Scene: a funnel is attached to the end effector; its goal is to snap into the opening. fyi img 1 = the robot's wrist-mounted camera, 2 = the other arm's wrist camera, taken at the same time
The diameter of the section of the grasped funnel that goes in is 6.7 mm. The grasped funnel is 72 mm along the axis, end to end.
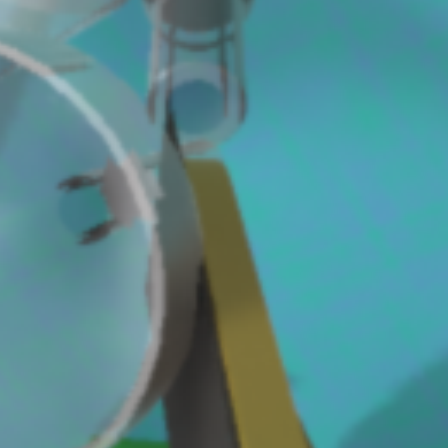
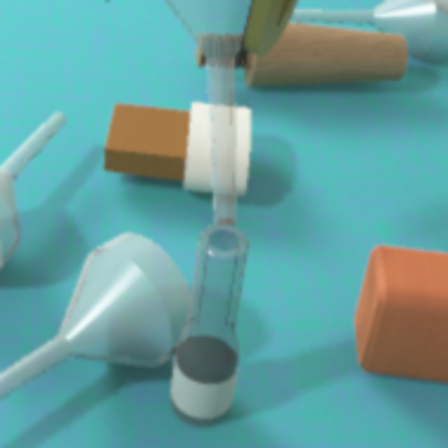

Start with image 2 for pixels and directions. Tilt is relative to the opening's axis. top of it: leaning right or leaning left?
left
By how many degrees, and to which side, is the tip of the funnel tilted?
10° to the right
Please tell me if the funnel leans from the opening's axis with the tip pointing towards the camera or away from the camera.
Towards
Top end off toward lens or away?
away
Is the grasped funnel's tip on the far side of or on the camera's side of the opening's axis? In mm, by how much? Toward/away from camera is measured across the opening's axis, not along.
3.3 mm to the camera's side
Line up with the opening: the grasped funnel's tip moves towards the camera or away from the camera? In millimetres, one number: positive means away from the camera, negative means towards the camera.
3.3
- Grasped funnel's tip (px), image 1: (201, 161)
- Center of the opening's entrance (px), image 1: (196, 107)
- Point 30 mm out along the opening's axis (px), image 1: (194, 234)
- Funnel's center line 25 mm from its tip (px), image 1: (134, 188)
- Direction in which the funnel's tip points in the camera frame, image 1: [0.46, -0.10, 0.88]
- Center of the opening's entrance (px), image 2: (224, 240)
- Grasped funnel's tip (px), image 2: (225, 223)
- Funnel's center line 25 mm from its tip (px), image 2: (222, 120)
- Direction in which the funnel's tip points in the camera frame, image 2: [0.04, 1.00, 0.09]
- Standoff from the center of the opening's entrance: 8.2 mm
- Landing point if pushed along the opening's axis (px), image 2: (222, 248)
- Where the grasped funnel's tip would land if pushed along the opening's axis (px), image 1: (202, 129)
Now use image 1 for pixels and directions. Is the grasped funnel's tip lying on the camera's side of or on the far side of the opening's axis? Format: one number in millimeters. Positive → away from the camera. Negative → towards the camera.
3.2
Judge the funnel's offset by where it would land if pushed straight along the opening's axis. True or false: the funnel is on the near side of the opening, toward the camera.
False
